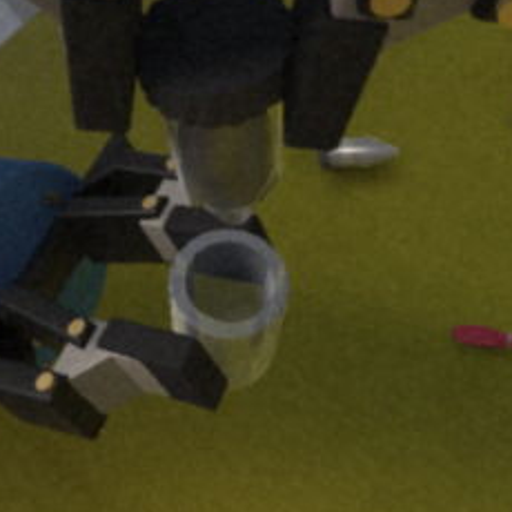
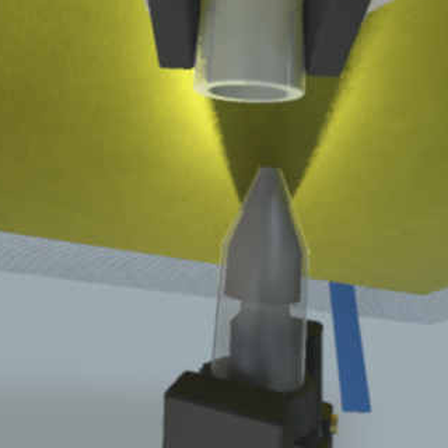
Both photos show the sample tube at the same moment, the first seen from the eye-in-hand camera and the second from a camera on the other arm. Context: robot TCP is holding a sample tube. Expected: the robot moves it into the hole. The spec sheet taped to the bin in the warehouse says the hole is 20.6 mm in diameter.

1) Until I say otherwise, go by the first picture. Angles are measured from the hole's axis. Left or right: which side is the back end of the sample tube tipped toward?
Left
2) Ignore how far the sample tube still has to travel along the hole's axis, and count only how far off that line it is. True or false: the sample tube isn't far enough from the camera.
False
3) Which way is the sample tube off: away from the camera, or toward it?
away
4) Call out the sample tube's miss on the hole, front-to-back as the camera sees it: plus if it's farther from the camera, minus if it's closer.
+6 mm
